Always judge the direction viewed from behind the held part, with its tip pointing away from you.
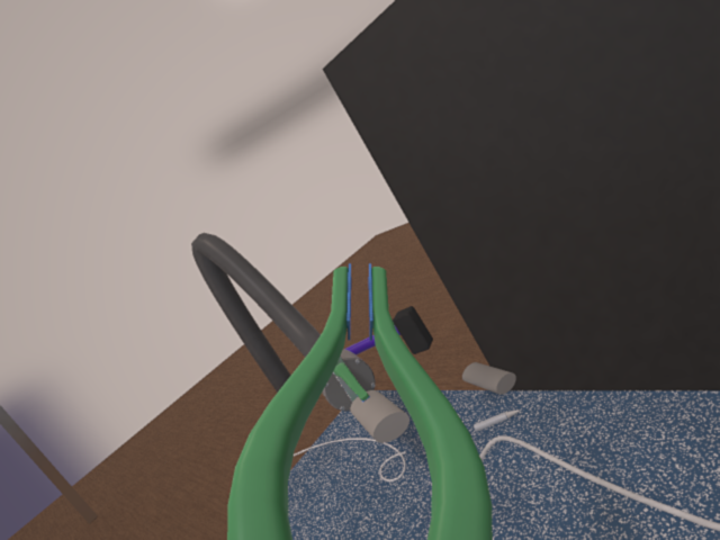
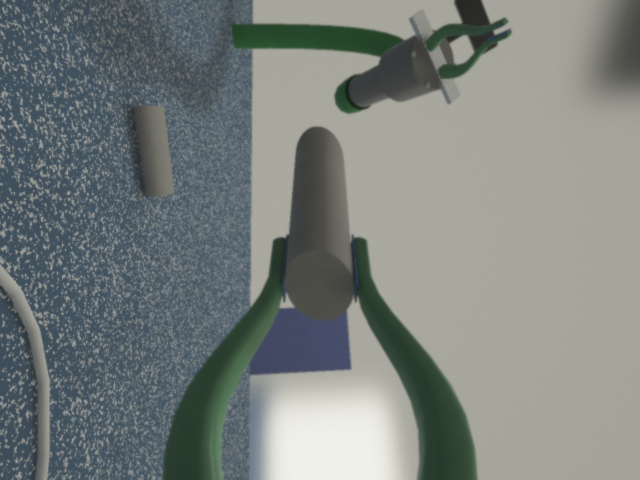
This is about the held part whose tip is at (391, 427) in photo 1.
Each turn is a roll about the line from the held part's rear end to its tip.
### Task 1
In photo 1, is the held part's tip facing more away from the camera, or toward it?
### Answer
toward

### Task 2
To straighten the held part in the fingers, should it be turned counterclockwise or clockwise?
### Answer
clockwise

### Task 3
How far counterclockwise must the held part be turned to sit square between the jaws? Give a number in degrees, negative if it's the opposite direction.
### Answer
-6.3
